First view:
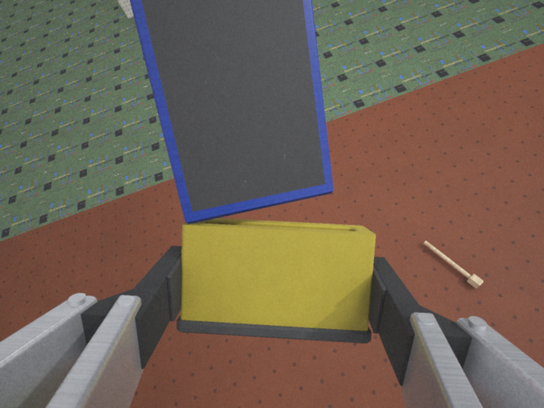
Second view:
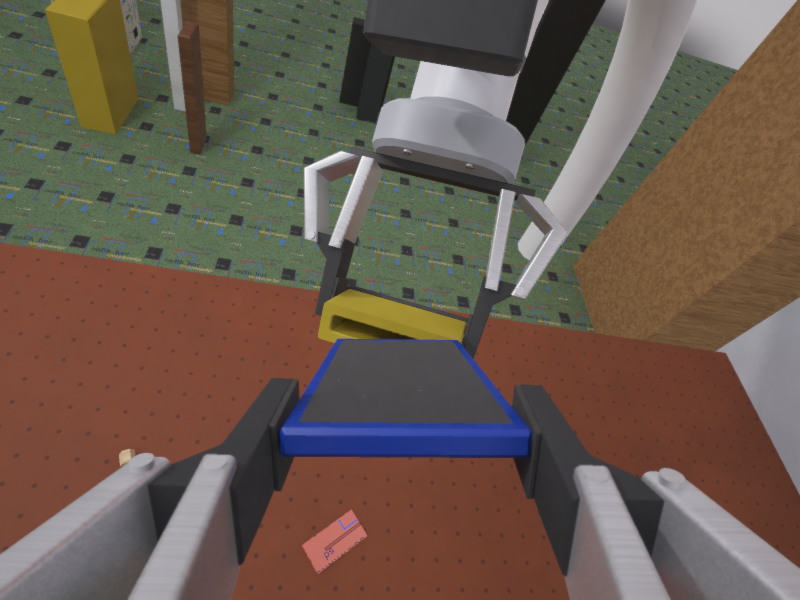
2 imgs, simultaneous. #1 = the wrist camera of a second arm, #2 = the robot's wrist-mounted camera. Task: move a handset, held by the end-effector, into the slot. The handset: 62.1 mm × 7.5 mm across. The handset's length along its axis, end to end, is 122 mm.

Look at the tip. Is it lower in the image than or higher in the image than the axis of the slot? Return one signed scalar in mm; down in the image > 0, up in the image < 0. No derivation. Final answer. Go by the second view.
1

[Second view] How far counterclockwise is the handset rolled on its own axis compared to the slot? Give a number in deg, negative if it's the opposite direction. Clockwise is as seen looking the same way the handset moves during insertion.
13

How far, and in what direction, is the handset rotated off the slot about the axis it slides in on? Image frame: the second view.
13 degrees counterclockwise

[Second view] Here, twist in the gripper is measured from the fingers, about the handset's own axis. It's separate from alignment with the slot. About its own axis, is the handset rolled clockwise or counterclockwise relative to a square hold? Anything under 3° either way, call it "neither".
neither

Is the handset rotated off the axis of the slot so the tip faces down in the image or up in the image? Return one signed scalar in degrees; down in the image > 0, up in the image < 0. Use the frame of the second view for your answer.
7

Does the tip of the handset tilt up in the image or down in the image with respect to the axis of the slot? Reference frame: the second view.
down

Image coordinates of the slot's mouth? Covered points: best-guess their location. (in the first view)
x=278, y=225

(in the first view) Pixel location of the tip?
x=261, y=207

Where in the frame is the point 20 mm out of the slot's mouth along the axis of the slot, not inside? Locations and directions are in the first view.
x=280, y=177

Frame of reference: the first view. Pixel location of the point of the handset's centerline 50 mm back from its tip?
x=238, y=80

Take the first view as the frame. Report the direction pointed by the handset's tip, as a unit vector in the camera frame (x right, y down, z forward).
[0.16, 0.95, 0.26]

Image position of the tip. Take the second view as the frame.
x=397, y=346

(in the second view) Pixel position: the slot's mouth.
x=387, y=339

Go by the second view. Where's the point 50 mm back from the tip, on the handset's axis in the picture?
x=400, y=370

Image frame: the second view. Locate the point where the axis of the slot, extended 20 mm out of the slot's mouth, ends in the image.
x=377, y=351

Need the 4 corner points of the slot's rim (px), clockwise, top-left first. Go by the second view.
x=332, y=315, x=447, y=349, x=442, y=364, x=329, y=330

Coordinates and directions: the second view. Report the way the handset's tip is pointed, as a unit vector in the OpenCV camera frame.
[-0.02, -0.10, 0.99]

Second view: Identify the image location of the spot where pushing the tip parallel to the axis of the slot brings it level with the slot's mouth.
x=400, y=341

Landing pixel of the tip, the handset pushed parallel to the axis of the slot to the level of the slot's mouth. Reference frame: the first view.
x=260, y=224
